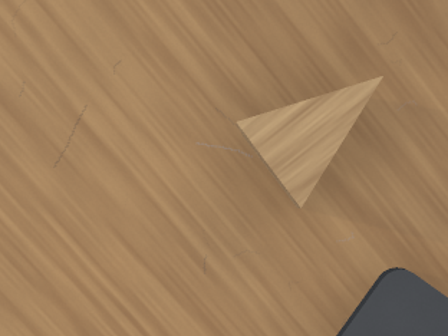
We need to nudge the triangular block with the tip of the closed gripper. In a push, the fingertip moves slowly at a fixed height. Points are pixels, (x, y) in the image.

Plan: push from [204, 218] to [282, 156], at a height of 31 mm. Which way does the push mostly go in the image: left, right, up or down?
right

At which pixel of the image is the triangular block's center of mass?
[304, 142]

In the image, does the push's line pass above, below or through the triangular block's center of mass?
Through it

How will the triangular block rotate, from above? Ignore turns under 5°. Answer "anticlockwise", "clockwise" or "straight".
straight
